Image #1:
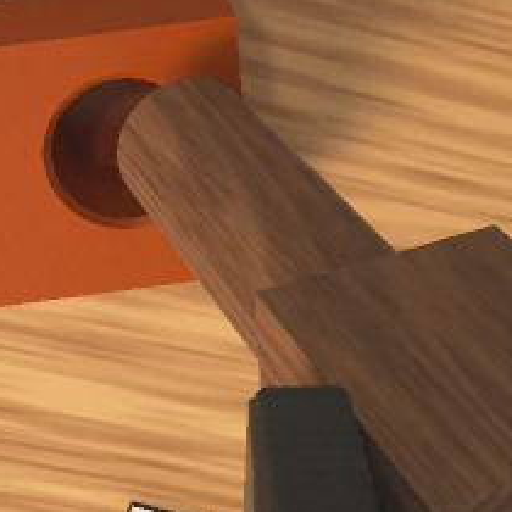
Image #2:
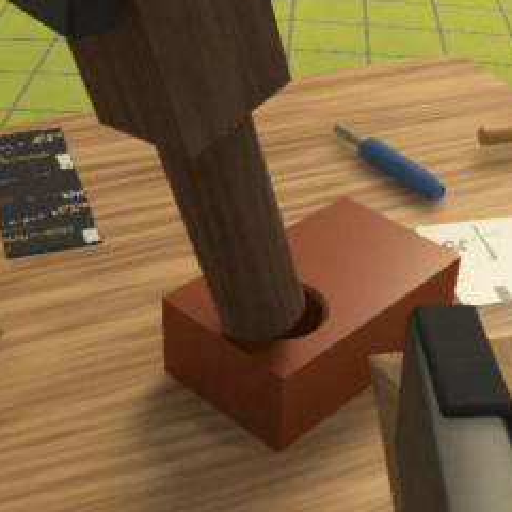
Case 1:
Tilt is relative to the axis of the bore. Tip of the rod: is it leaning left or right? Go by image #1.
Left.
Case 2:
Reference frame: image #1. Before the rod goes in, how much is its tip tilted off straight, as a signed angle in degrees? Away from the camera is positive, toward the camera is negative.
-7°
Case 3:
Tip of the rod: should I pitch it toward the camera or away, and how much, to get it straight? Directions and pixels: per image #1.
Away, 7°
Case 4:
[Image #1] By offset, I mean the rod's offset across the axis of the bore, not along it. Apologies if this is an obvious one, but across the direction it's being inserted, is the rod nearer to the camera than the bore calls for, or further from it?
nearer
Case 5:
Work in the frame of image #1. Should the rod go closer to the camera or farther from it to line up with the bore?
Farther
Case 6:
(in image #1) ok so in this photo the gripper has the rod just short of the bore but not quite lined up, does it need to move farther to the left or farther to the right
farther to the left
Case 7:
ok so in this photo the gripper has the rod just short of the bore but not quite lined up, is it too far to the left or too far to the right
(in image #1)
too far to the right
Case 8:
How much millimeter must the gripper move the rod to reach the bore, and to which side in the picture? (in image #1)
8.2 mm to the left
